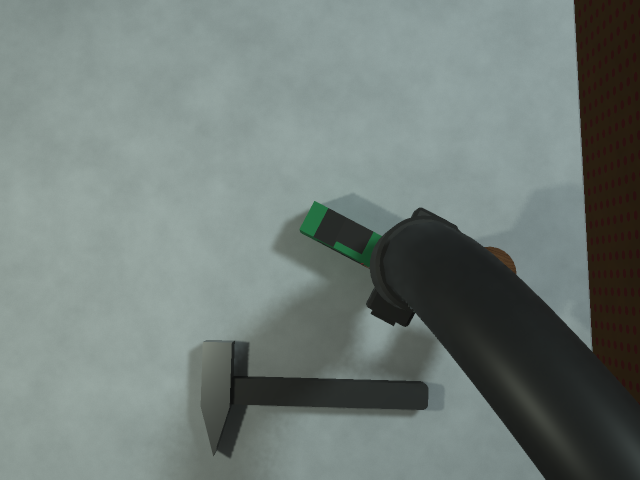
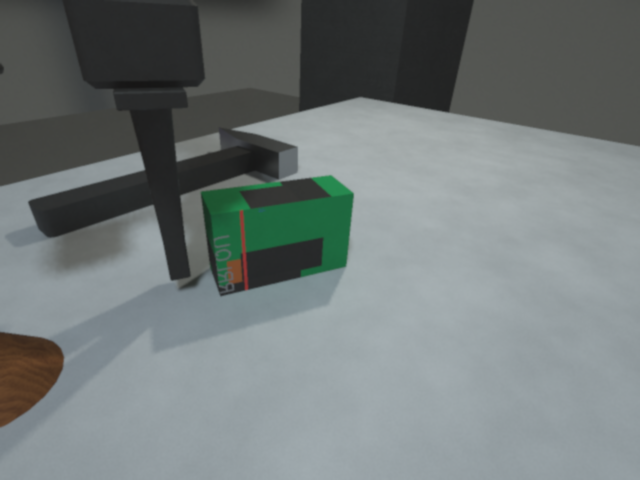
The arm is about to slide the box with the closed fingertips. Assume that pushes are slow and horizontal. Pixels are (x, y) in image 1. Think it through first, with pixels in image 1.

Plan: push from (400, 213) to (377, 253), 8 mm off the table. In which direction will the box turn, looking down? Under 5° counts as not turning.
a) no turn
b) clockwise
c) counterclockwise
Center of mass: (345, 237)
Looking along the push, its line passes 37 mm left of the center of mass.
Pushing on the left turns it clockwise.
Answer: b
